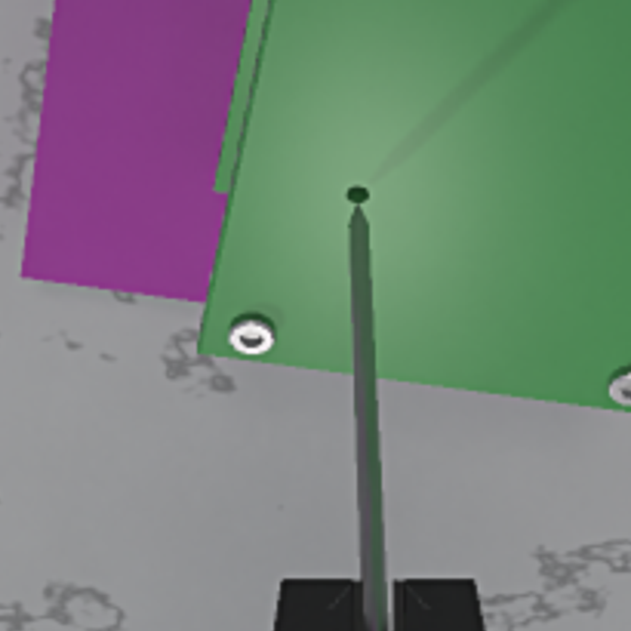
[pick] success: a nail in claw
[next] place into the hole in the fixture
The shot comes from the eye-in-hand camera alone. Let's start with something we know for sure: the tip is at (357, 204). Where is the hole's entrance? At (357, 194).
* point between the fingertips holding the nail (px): (377, 620)
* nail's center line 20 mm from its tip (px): (363, 350)
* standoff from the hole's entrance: 0.1 cm
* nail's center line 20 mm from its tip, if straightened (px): (359, 358)
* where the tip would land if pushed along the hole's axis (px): (357, 195)
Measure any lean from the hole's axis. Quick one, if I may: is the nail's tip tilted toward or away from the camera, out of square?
Away
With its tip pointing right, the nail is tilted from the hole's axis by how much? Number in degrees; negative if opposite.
-1
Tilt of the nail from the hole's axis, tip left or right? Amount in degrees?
1° left
